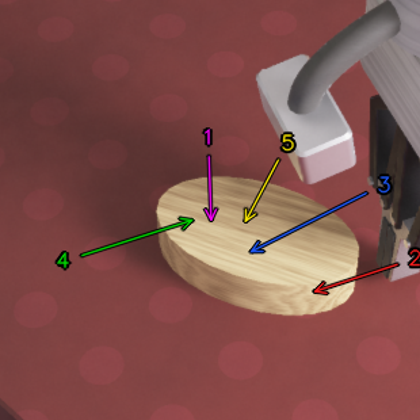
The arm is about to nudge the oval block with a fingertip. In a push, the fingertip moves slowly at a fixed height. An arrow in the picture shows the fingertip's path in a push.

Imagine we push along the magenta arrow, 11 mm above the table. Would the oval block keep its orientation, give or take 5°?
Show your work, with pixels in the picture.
The push goes from (208, 156) to (211, 219).
In the picture, it goes mostly down.
The center of mass is at (256, 244).
The push's line passes left of the center of mass.
Pushing down, left of the center of mass, turns it counterclockwise.
Answer: No.
